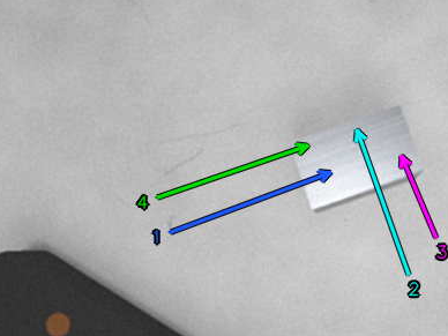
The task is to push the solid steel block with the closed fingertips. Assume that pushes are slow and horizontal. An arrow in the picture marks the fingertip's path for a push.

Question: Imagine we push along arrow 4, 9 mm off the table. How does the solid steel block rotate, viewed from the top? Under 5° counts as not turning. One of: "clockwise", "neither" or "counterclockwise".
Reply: clockwise
